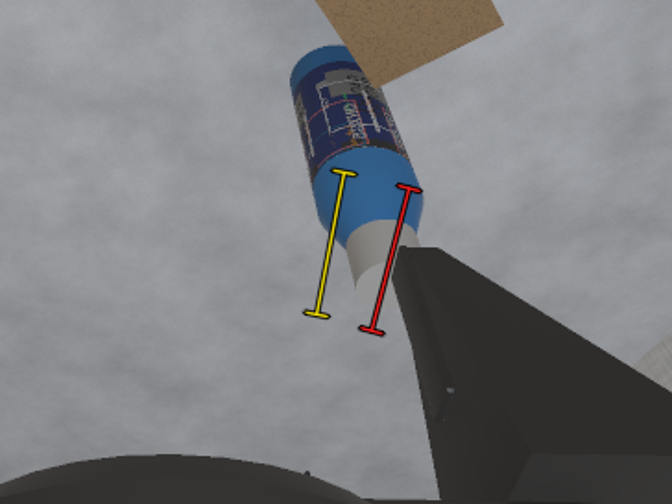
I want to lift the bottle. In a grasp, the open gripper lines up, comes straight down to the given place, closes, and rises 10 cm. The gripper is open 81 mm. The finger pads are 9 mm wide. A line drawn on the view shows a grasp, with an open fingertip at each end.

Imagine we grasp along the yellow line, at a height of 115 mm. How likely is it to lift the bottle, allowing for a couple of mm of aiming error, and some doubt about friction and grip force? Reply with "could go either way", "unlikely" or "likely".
unlikely
